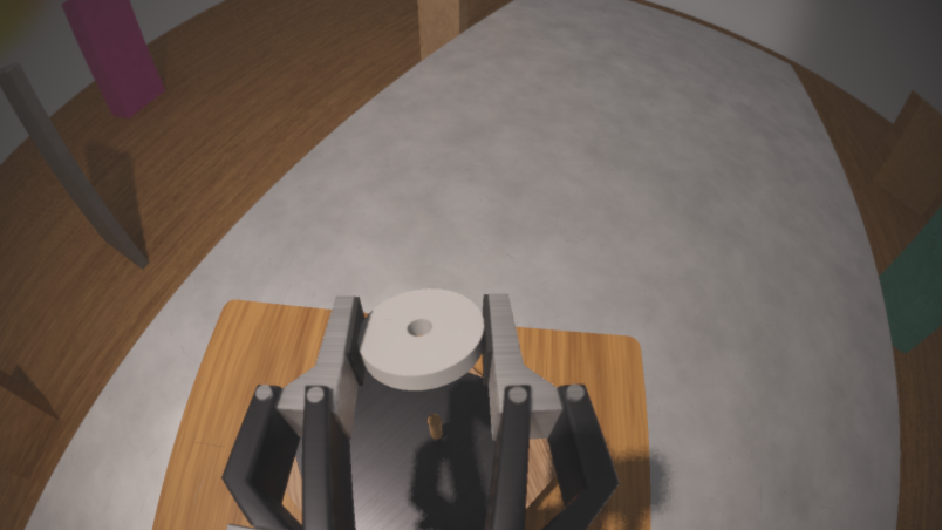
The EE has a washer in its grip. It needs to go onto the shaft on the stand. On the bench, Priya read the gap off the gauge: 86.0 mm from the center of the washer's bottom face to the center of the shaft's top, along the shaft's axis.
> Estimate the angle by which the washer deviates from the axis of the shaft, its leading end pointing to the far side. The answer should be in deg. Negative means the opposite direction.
-19
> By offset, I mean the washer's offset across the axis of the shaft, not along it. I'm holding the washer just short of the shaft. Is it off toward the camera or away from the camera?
It's off toward the camera.
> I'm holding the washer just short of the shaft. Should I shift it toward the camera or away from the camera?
I should shift it away from the camera.
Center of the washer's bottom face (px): (422, 343)
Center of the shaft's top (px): (434, 419)
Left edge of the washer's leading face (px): (362, 353)
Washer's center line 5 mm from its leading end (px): (420, 331)
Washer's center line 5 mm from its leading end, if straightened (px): (421, 335)
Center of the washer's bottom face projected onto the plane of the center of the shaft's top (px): (435, 422)
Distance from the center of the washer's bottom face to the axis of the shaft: 1.7 mm
